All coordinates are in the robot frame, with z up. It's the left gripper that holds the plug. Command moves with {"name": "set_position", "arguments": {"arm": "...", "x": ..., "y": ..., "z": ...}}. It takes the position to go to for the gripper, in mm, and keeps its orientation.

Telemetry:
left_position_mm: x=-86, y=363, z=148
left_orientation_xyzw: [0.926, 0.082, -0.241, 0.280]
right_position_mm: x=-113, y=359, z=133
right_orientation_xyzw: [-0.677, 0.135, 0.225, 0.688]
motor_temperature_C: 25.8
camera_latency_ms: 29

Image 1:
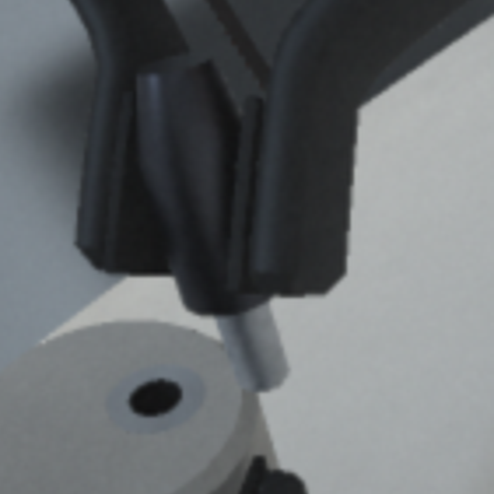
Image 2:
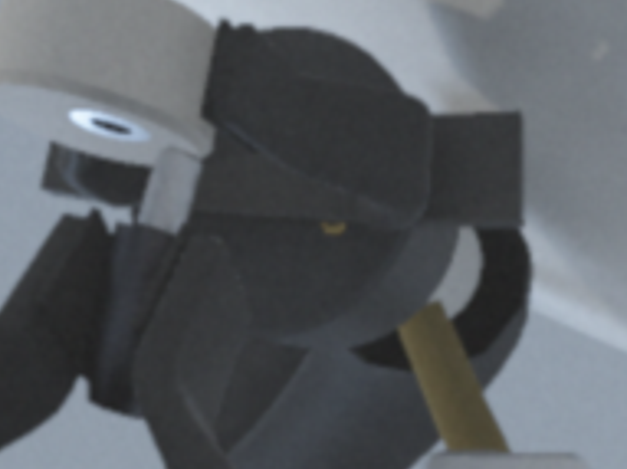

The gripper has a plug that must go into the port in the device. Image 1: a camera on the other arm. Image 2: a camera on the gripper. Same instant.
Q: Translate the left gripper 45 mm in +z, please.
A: {"name": "set_position", "arguments": {"arm": "left", "x": -86, "y": 363, "z": 193}}
